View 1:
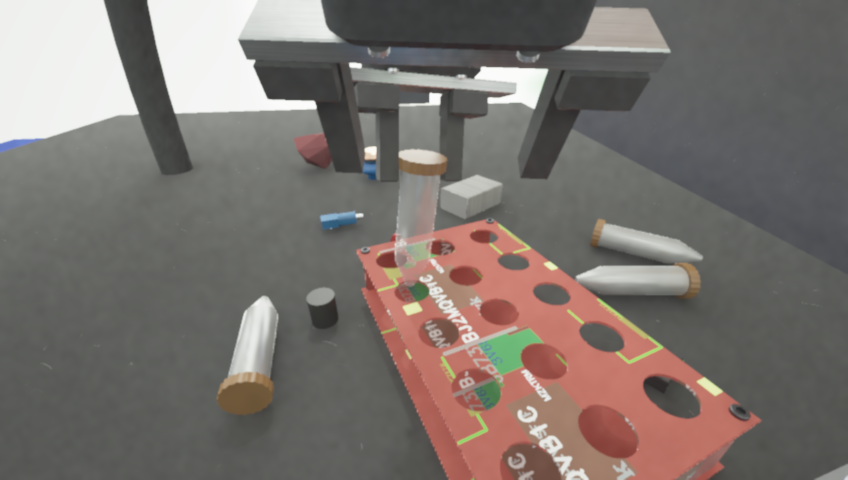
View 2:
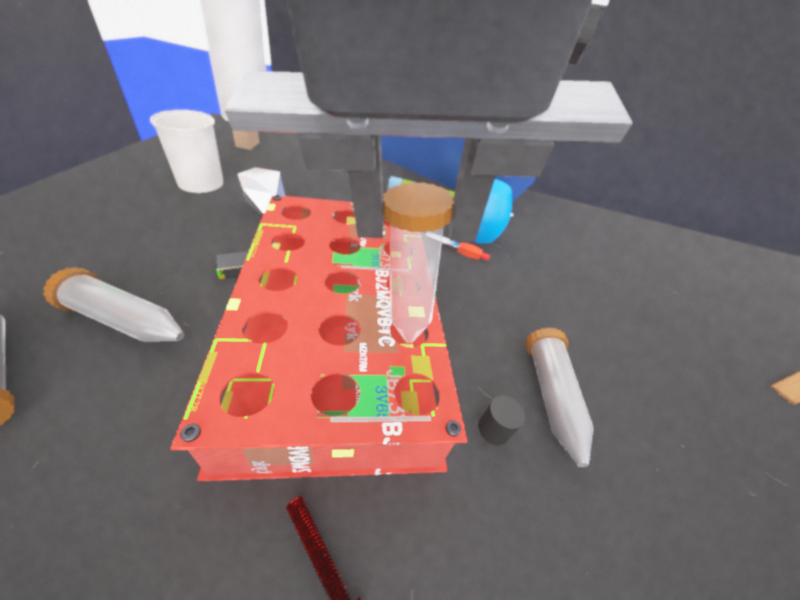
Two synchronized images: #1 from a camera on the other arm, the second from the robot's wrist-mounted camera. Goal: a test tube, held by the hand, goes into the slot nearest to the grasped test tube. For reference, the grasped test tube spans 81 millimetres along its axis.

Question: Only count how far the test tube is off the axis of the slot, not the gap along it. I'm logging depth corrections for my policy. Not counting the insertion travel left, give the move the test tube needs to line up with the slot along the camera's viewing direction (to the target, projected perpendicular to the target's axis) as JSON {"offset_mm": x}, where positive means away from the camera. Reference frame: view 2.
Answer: {"offset_mm": 5.9}

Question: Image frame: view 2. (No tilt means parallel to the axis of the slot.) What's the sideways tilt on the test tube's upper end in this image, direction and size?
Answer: Left, 7°

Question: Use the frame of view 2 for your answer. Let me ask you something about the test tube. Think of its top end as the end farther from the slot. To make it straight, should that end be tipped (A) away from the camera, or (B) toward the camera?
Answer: A
